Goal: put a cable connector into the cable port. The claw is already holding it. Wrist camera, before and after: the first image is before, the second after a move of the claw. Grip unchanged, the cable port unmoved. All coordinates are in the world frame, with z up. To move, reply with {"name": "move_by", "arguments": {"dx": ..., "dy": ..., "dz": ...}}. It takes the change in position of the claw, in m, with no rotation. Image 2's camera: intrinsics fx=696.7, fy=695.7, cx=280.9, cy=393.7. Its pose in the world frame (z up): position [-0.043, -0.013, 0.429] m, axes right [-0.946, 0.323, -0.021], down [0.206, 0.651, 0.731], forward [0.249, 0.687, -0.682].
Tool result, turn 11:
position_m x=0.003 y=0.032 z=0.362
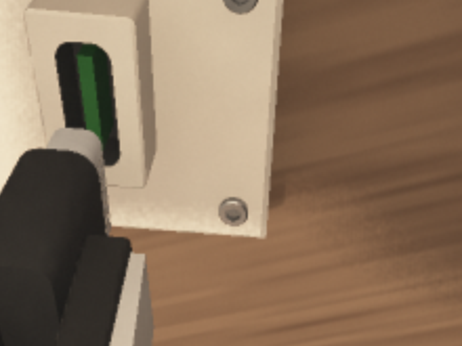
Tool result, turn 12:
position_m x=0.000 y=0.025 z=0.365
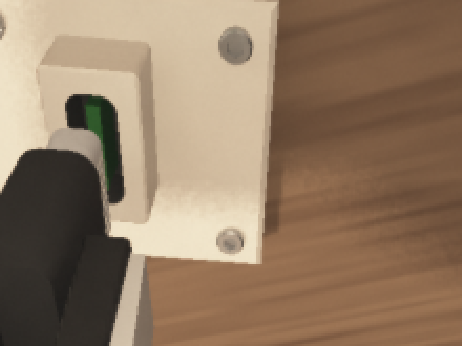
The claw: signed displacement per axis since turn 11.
x=-0.003 y=-0.007 z=0.003
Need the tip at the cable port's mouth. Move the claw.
{"name": "move_by", "arguments": {"dx": 0.000, "dy": 0.000, "dz": -0.009}}
